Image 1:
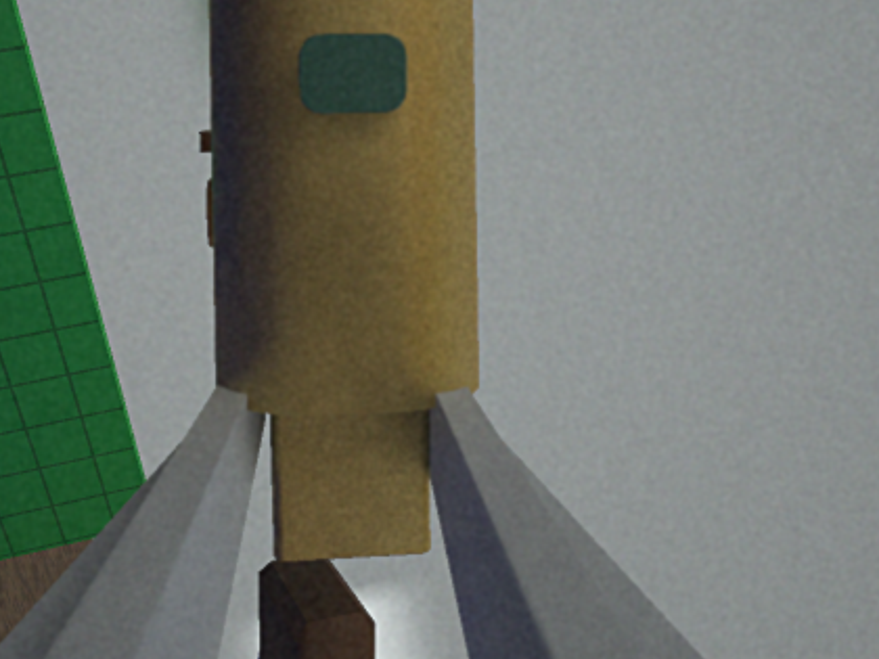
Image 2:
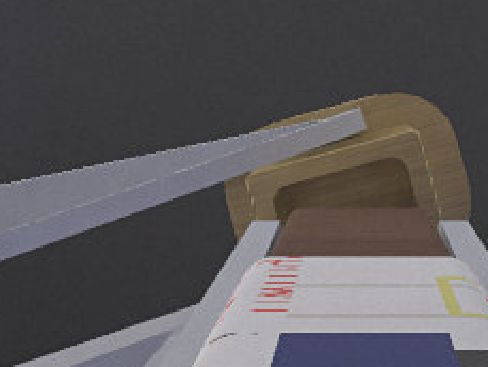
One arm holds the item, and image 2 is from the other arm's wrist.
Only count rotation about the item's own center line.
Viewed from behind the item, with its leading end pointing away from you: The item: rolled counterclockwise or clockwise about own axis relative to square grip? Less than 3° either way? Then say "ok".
Counterclockwise
